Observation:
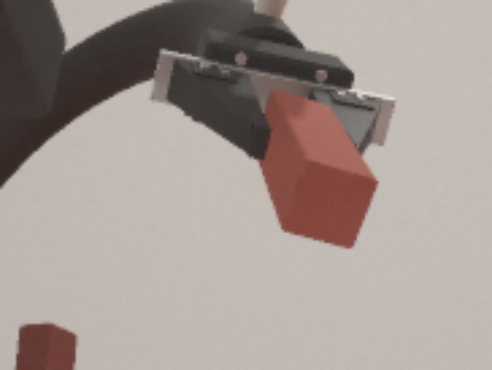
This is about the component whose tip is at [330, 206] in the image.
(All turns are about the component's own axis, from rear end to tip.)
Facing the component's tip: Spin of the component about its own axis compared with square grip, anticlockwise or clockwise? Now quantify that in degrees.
6° clockwise
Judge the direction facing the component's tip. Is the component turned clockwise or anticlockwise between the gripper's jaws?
clockwise
